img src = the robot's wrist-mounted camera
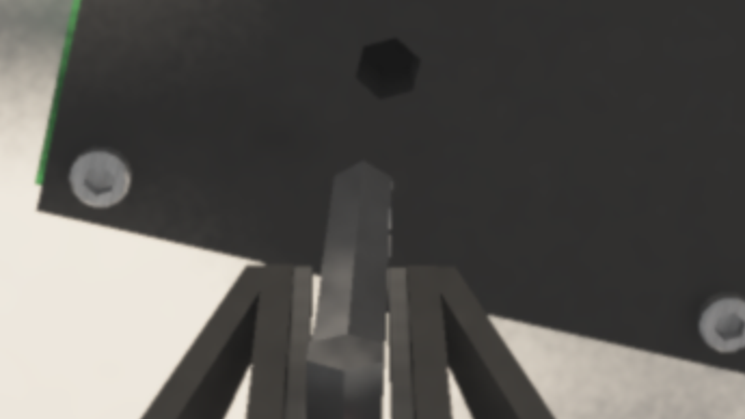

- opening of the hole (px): (388, 68)
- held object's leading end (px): (362, 190)
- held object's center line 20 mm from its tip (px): (355, 271)
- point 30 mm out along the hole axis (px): (390, 200)
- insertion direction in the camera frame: [0.02, -0.27, 0.96]
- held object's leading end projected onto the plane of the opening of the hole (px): (363, 157)
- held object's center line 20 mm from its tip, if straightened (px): (360, 291)

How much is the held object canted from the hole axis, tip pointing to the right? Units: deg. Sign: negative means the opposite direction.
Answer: 1

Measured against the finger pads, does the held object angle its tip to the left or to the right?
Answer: right

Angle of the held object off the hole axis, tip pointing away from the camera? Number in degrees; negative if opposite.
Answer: 5

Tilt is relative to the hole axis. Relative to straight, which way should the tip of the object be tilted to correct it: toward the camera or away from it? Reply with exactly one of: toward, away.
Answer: toward

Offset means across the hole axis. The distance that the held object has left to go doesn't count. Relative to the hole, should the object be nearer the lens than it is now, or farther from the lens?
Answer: Nearer

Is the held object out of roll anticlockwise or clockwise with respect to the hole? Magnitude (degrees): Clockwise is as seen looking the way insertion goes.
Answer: 13 degrees anticlockwise

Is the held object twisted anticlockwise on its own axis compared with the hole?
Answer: yes

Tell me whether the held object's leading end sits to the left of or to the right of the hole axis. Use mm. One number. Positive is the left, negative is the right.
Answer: 2
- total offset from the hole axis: 9 mm
